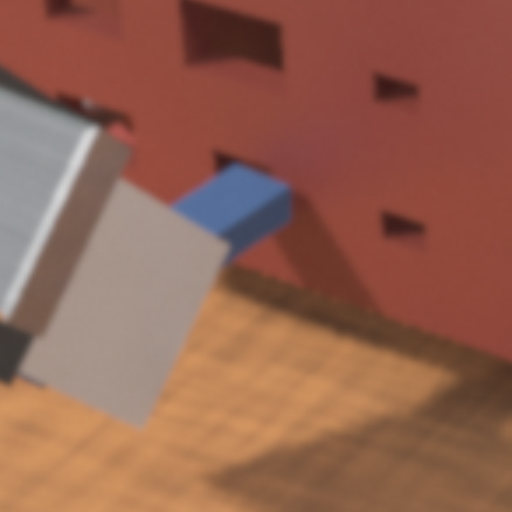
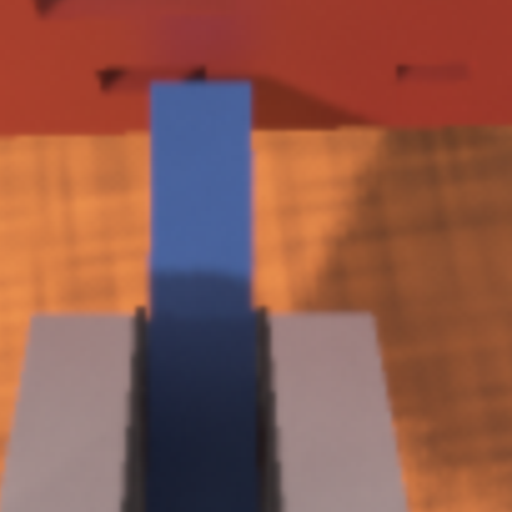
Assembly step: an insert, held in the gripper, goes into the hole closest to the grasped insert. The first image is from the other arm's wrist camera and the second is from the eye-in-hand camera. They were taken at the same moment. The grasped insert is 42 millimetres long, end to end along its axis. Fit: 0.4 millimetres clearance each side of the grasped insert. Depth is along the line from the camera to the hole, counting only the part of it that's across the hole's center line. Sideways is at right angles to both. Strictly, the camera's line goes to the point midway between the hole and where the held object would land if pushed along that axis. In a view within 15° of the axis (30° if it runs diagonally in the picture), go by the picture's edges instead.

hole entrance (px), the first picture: (243, 178)
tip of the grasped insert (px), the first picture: (263, 192)
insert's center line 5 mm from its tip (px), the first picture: (235, 210)
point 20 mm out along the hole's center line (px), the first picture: (129, 252)
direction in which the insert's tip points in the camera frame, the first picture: [0.64, -0.45, 0.62]
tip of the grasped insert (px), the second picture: (201, 94)
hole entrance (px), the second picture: (152, 80)
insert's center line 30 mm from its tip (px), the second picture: (202, 466)
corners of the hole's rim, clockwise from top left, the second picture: (95, 69), (204, 66), (208, 91), (103, 94)
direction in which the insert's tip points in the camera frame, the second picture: [0.01, -0.90, 0.44]
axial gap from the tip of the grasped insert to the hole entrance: 1.3 mm
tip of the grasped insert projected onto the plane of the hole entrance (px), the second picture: (201, 79)
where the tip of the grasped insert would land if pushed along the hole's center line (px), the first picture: (270, 187)

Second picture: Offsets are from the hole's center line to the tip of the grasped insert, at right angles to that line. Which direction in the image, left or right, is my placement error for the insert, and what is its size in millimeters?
Right, 4.0 mm

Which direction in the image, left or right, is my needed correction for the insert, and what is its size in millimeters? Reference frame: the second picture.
Left, 4.0 mm
